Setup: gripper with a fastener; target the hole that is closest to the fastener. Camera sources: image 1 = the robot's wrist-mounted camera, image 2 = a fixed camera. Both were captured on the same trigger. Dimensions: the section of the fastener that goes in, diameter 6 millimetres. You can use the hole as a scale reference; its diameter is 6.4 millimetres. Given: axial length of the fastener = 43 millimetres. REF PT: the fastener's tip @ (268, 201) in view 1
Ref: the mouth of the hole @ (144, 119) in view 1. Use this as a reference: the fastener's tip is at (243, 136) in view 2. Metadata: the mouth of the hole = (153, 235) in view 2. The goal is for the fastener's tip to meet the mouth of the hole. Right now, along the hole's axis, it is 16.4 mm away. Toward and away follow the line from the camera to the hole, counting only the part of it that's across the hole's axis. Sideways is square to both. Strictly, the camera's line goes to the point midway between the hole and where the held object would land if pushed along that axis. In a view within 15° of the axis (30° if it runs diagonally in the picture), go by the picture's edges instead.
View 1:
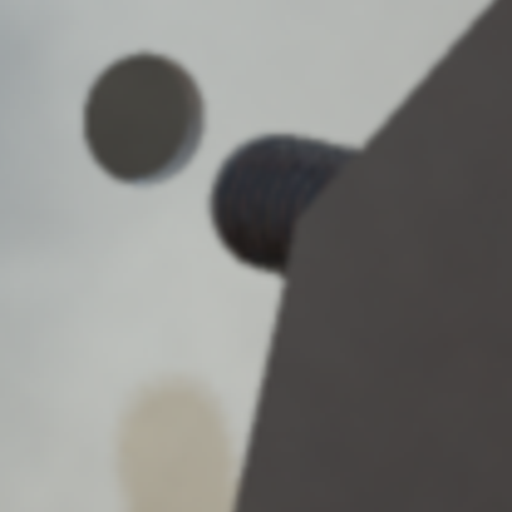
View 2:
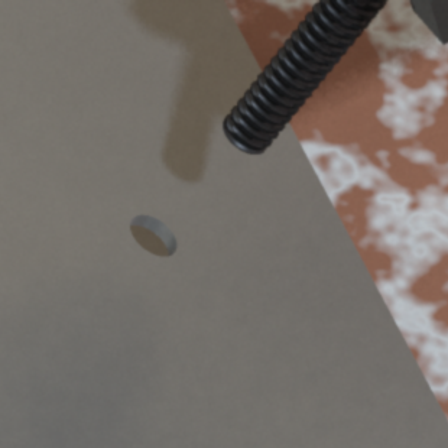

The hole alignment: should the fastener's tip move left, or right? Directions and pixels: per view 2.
Left

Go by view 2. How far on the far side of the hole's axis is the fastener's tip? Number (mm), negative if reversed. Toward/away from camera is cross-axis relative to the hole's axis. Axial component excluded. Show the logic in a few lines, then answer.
View 2: leading end at (243, 136), hole at (153, 235)
View 1: leading end at (268, 201), hole at (144, 119)
Let g be the gap along the axis, d the offset away from view 2's camera, and s the offset to the right in view 2
s ≈ 1.0 mm
In view 2 it looks 14.6 mm out along the axis: 0.81 g + 0.58 d = 14.6
In view 1 it looks 2.3 mm across the axis (down is positive): 0.99 d + 0.14 s = 2.3
Solving: g = 16.5 mm, d = 2.2 mm
Answer: +2.2

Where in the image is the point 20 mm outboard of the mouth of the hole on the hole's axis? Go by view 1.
(330, 157)

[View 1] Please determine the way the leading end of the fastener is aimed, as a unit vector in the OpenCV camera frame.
[-0.29, -0.07, 0.95]

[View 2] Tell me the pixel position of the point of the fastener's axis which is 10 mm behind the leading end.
(294, 72)

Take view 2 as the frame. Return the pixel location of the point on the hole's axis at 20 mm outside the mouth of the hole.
(247, 117)

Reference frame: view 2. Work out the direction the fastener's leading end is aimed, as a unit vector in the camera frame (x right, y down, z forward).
[-0.41, 0.57, 0.71]

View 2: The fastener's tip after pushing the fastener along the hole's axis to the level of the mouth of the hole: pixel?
(166, 231)

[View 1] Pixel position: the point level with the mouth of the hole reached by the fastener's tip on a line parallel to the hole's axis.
(122, 165)
